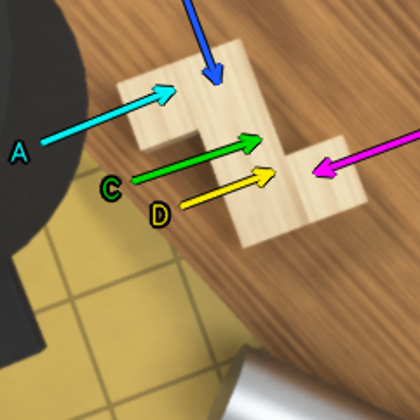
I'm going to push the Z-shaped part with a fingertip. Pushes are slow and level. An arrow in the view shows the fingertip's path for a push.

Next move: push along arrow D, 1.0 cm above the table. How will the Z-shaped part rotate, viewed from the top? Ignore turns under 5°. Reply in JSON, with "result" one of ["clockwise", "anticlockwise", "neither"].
{"result": "anticlockwise"}
